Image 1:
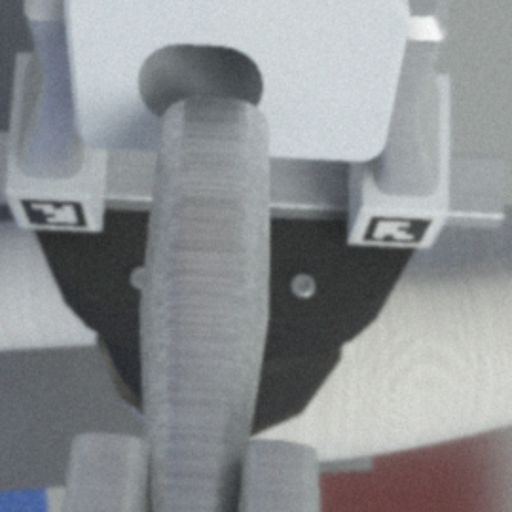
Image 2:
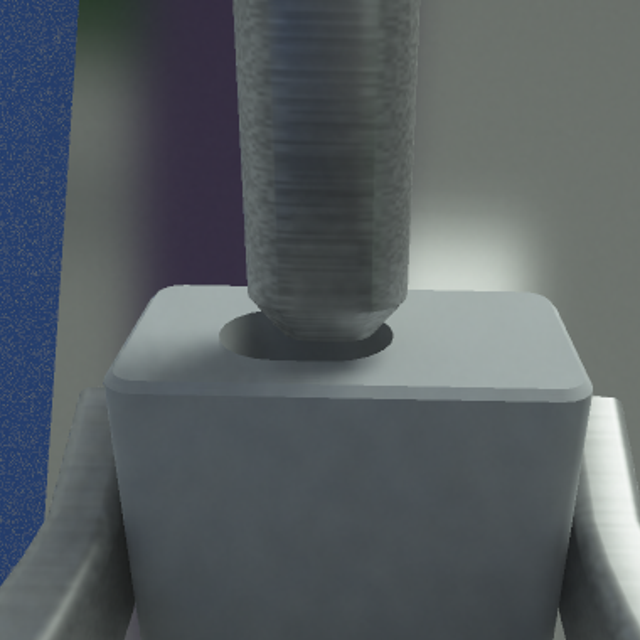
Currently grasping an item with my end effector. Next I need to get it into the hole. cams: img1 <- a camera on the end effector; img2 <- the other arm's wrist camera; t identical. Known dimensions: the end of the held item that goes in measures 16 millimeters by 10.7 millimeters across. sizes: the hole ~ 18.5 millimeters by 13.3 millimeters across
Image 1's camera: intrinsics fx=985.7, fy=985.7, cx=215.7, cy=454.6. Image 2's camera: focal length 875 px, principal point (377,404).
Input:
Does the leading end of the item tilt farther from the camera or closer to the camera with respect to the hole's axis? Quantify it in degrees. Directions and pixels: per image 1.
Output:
0 degrees
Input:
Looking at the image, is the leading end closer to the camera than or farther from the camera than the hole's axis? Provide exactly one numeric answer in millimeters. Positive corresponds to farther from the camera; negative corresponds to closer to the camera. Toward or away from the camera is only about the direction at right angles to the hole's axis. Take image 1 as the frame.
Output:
3.1
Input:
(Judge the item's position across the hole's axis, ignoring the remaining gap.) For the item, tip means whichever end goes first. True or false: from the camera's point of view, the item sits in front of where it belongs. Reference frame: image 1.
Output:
False
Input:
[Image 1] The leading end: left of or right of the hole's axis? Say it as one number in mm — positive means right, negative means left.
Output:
2.5
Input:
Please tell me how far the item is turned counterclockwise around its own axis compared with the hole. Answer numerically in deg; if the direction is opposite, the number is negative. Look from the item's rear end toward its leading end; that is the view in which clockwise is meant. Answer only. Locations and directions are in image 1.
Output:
0
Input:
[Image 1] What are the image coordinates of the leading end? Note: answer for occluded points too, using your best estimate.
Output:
(215,114)
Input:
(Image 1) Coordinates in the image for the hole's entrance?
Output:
(200,86)
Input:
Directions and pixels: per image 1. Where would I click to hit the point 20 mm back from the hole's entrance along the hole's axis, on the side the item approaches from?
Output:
(193,173)
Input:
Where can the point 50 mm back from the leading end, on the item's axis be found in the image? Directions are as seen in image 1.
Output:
(200,370)
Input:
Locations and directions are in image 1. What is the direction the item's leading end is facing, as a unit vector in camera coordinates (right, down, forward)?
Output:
[0.04, -0.81, 0.59]
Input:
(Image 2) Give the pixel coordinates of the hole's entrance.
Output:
(306,333)
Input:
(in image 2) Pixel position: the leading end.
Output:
(327,328)
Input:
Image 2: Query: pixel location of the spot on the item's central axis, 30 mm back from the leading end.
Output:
(326,7)
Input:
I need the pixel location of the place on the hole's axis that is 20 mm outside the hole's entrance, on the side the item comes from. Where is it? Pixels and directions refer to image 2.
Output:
(303,142)
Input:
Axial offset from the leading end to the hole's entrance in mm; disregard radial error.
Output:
2.1 mm
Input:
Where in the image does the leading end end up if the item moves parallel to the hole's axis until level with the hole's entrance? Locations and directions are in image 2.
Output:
(328,346)
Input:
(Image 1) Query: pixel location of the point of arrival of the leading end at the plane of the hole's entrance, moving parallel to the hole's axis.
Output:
(216,106)
